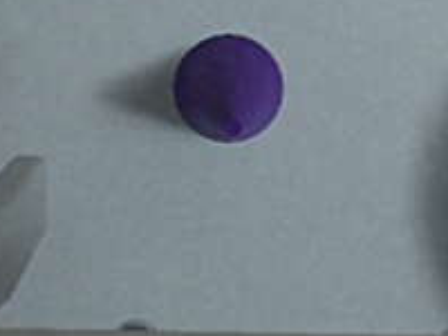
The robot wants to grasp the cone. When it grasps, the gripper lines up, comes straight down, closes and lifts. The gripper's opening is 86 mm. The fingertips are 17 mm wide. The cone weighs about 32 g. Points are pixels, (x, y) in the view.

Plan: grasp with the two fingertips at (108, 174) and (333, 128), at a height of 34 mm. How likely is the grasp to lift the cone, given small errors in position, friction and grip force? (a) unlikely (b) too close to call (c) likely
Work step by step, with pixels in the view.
Way in: clear.
The fingers overlap it by 13 mm from their tips.
They meet a corner or a slope.
That's too steep for friction to hold.
Answer: a
